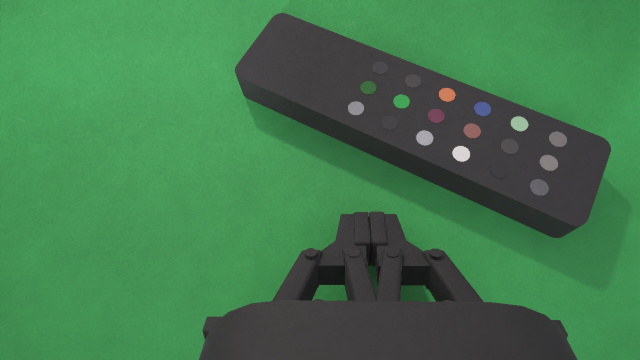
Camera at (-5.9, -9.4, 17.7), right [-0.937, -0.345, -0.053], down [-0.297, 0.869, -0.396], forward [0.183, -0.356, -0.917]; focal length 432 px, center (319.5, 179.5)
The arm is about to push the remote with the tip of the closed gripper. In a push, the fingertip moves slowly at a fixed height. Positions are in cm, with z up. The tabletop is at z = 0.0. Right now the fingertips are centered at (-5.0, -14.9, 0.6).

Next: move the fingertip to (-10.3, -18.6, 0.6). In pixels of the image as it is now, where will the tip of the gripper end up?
(516, 183)

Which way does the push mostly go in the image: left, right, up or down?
right

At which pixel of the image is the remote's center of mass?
(407, 115)

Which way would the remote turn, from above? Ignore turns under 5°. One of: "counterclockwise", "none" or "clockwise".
counterclockwise
